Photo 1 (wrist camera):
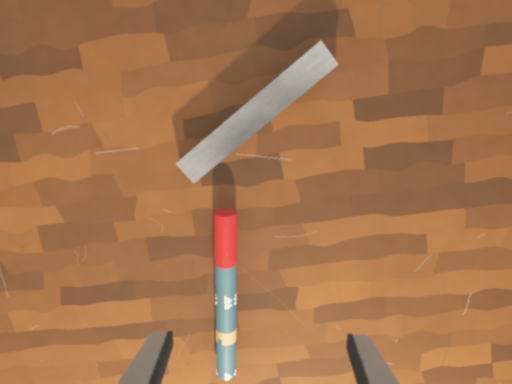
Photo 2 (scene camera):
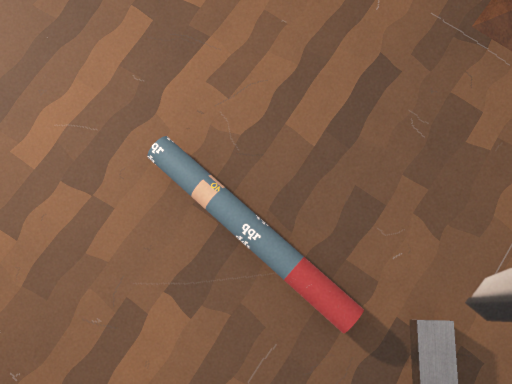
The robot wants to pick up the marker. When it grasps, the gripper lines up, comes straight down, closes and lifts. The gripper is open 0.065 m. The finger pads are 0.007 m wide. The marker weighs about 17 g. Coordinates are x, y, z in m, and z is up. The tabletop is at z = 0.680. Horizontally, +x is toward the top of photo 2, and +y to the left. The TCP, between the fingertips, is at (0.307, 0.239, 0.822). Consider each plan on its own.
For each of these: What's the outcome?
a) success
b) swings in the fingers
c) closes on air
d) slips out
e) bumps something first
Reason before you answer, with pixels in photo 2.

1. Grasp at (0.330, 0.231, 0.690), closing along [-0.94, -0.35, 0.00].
Open fingertips: (313, 254) and (362, 378)
Their height above the table: 0.010 m
Way in: clear.
The fingers overlap it by 0.006 m from their tips.
They meet a corner or a slope.
That's too steep for friction to hold.
Answer: d

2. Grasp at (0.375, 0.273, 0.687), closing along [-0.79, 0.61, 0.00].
Open fingertips: (216, 276) and (290, 180)
Their height above the table: 0.007 m
Way in: clear.
The fingers overlap it by 0.009 m from their tips.
Width at the pads: 0.015 m
Once gripped, the pads press on it head-on.
Weight: about 17 g
Center of mass: (251, 230), 0.000 m horizontally from the middle of where it's gripped
The pads can hold that.
Answer: a

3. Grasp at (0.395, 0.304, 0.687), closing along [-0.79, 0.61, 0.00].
Open fingertips: (160, 238) and (235, 146)
Their height above the table: 0.007 m
Way in: clear.
The fingers overlap it by 0.009 m from their tips.
Width at the pads: 0.015 m
Once gripped, the pads press on it head-on.
Weight: about 17 g
Center of mass: (251, 230), 0.037 m horizontally from the middle of where it's gripped
The pads can hold that.
Answer: a

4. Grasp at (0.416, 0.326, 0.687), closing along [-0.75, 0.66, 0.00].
Open fingertips: (117, 198) and (198, 114)
Their height above the table: 0.007 m
Way in: clear.
The fingers overlap it by 0.009 m from their tips.
Width at the pads: 0.015 m
Once gripped, the pads press on it head-on.
Weight: about 17 g
Center of mass: (251, 230), 0.067 m horizontally from the middle of where it's gripped
The pads can hold that.
Answer: a

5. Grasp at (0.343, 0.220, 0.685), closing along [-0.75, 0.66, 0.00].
Open fingertips: (316, 337) and (393, 242)
Their height above the table: 0.005 m
Way in: clear.
The fingers overlap it by 0.012 m from their tips.
Width at the pads: 0.016 m
Once gripped, the pads press on it about 5° from head-on.
Weight: about 17 g
Center of mass: (251, 230), 0.061 m horizontally from the middle of where it's gripped
The pads can hold that.
Answer: a

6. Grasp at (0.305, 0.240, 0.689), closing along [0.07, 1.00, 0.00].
Open fingertips: (255, 362) and (386, 372)
Their height above the table: 0.009 m
Way in: clear.
Between the pads: nothing. They close 0.014 m to the side of it.
Answer: c
